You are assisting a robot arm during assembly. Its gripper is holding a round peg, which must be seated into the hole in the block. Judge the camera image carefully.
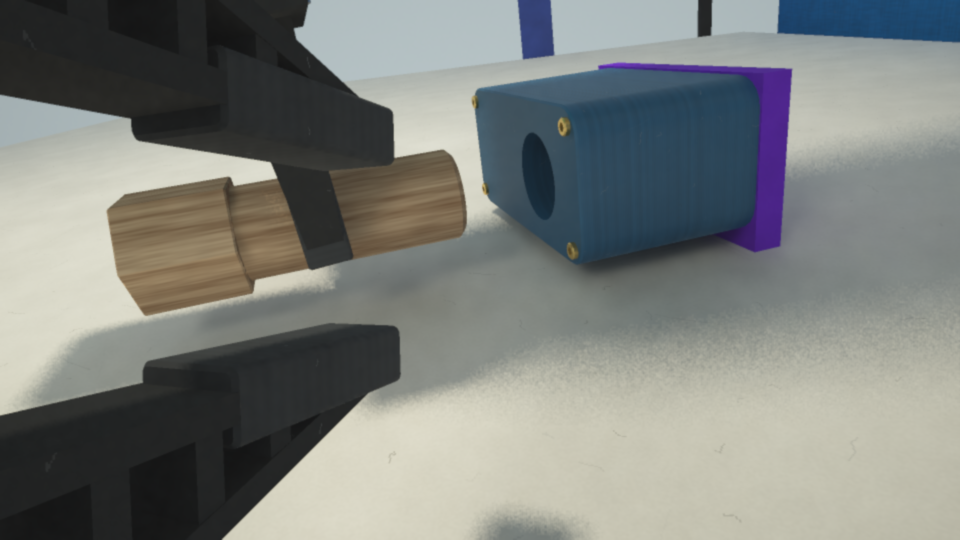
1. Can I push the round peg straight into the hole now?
Yes. It's lined up and straight, so push it straight in.
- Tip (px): (455, 192)
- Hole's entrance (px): (537, 176)
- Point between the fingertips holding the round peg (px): (328, 242)
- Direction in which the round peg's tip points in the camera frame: [0.96, -0.21, 0.21]
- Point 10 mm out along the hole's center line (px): (508, 182)
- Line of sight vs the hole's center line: 70°

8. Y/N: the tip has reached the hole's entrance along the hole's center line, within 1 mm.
No
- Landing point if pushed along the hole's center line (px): (537, 177)
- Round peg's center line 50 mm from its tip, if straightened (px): (293, 223)
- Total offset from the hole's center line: 0.0 cm
